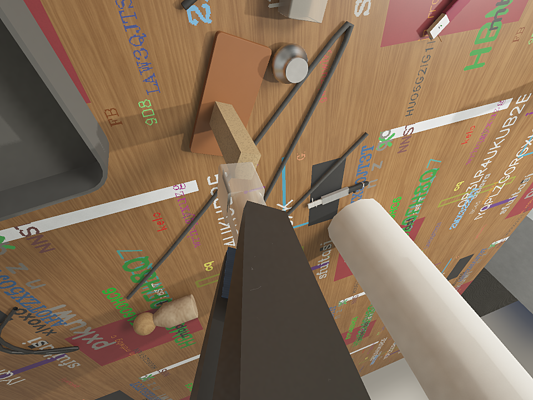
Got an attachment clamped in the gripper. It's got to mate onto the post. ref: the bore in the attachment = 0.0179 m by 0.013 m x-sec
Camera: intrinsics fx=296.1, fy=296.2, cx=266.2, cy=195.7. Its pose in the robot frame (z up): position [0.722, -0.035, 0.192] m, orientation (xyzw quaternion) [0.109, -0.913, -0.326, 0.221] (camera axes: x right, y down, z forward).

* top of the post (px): [246, 166]
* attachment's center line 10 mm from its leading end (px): [239, 192]
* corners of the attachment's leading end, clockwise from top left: [218, 164], [252, 161], [248, 193], [217, 197]
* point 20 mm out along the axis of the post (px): [258, 190]
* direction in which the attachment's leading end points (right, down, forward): [-0.31, -0.68, 0.66]
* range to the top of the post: 16.1 cm
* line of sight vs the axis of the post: 39.5°
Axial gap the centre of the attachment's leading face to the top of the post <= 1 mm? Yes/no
no
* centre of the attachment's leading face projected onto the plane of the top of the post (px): [232, 174]
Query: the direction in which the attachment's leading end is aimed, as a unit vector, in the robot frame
[0.00, -0.05, -1.00]
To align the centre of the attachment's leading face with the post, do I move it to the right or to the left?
right
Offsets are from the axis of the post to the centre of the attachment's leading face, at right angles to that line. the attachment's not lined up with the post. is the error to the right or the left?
to the left
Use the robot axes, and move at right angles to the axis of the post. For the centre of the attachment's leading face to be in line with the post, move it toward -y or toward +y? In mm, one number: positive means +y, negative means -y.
-5.8
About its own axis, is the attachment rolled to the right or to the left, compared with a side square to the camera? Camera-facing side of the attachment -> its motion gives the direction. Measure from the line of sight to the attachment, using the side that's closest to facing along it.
right
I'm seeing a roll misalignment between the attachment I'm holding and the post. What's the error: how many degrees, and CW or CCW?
13.4° CCW
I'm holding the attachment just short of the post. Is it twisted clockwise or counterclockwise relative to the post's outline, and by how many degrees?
Counterclockwise, 13.4 degrees.
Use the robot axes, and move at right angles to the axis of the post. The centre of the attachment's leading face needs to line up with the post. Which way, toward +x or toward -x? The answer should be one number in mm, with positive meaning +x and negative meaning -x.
-6.7
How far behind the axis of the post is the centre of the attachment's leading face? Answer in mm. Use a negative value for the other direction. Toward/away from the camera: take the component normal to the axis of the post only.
0.6
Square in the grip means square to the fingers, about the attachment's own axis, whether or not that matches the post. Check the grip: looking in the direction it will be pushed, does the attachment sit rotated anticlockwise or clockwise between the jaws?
It sits rotated anticlockwise between the jaws.
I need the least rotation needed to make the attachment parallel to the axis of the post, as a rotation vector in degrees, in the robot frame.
[3, 0, 0]
